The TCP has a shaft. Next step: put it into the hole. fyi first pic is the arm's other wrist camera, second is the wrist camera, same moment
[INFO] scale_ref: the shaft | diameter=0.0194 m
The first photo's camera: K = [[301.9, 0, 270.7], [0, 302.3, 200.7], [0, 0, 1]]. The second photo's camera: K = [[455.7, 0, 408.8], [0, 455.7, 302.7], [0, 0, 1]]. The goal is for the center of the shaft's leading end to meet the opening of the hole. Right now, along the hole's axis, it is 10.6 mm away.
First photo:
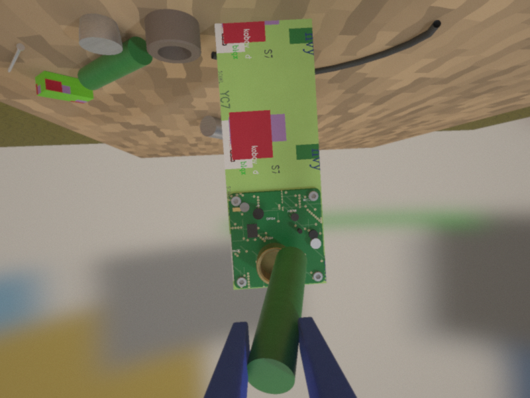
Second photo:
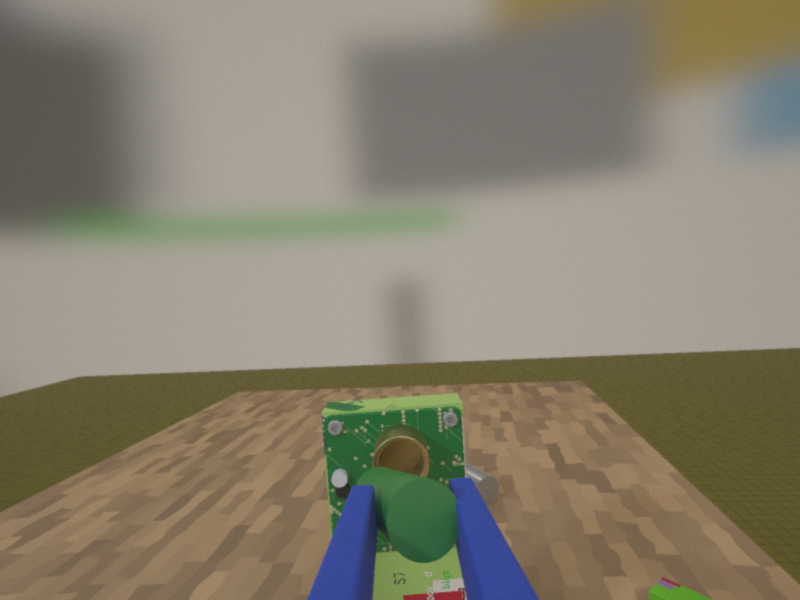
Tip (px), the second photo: (378, 491)
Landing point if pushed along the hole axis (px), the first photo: (289, 256)
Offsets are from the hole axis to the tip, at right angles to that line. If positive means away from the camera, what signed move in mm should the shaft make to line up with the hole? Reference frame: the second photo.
-7 mm
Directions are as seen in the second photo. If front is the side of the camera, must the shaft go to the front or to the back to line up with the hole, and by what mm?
To the front, 7 mm.
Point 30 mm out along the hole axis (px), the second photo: (401, 497)
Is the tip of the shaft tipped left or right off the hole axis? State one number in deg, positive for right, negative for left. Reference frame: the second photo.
-10
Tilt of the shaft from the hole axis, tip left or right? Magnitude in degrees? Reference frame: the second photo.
Left, 10°
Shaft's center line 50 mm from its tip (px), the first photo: (280, 321)
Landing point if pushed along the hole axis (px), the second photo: (379, 480)
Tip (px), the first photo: (291, 260)
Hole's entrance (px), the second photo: (401, 464)
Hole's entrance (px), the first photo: (275, 266)
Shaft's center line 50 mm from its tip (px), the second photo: (402, 506)
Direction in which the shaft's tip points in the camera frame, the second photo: [-0.21, 0.30, 0.93]
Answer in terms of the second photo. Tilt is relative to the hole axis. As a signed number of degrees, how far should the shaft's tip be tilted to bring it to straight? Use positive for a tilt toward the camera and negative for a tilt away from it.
+21°
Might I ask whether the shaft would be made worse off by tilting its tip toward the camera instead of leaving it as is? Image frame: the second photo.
No
